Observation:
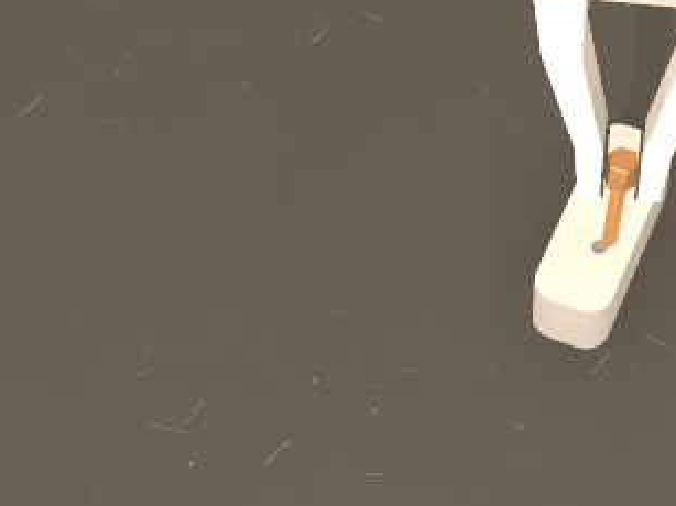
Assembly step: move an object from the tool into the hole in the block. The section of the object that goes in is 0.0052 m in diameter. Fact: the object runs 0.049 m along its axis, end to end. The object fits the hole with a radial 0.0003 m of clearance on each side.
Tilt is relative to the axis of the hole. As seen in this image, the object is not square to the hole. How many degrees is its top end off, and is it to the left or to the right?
2 degrees, to the right

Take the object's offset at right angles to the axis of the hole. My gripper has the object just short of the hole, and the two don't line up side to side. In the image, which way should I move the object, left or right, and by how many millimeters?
Left, 3.3 mm
